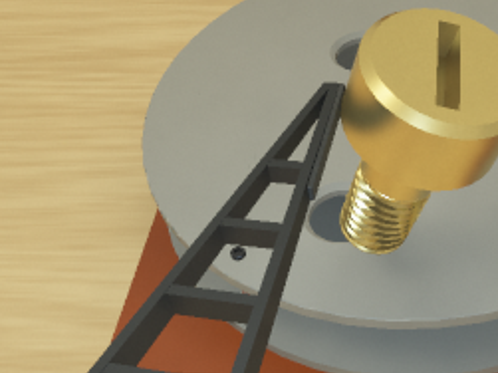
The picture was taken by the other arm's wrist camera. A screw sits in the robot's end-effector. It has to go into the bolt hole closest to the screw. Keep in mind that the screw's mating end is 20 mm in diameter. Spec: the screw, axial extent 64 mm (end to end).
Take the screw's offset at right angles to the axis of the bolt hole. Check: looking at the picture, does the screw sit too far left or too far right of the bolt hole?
Too far right
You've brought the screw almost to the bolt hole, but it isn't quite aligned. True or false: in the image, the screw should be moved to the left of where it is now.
True
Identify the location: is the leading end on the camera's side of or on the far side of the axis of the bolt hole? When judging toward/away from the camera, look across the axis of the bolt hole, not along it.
Camera's side
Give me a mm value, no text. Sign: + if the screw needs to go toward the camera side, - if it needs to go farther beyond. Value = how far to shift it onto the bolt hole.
-19.1
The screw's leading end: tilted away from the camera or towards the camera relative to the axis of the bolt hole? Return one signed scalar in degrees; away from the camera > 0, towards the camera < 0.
+8
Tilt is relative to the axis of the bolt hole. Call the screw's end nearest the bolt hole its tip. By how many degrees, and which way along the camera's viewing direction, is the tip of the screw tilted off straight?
8° away from the camera
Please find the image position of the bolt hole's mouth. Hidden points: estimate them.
(342, 211)
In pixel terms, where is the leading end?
(373, 225)
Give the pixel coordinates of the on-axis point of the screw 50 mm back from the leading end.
(428, 106)
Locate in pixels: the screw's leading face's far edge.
(370, 198)
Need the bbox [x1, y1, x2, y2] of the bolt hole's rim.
[307, 186, 376, 237]
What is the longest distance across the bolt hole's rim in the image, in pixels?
69 px
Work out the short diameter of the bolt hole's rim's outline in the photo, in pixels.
52 px
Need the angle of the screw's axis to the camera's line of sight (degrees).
36°
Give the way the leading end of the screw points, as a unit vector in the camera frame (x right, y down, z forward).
[-0.19, 0.58, 0.79]
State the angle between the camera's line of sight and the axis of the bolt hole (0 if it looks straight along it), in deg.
41°
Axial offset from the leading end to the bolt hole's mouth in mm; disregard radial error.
14.2 mm
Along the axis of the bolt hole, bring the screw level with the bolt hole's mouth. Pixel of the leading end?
(375, 256)
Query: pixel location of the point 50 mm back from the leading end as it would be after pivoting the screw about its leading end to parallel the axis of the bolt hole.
(360, 86)
